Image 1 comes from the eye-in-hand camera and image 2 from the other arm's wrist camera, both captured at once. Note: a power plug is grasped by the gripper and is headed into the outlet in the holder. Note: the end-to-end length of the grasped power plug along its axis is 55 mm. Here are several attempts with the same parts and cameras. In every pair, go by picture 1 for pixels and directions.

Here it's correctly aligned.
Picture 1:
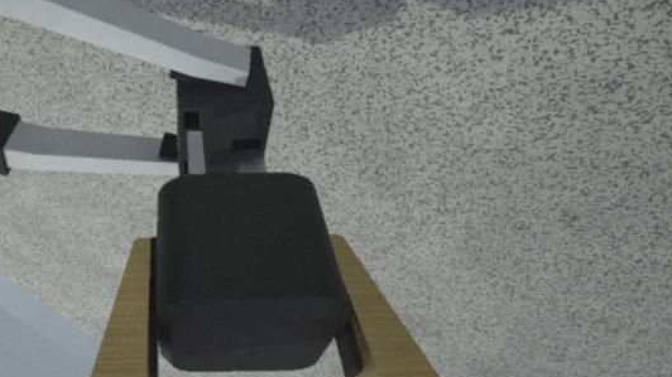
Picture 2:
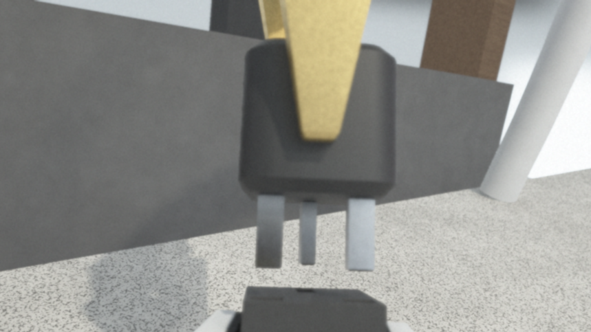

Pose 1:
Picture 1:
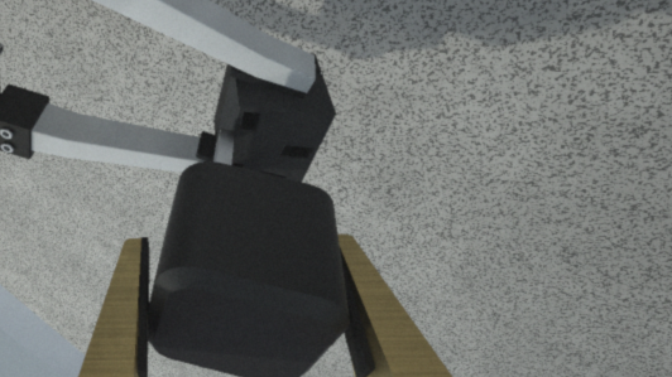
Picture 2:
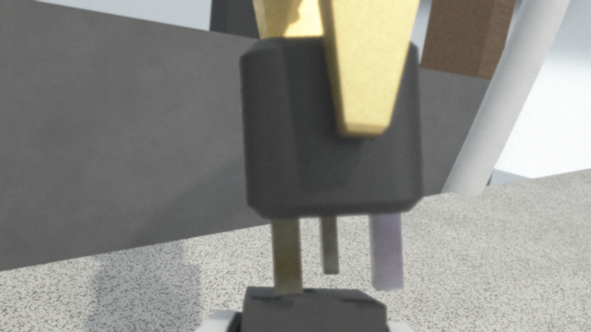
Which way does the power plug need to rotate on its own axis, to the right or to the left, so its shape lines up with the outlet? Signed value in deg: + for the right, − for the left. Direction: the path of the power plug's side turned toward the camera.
-3
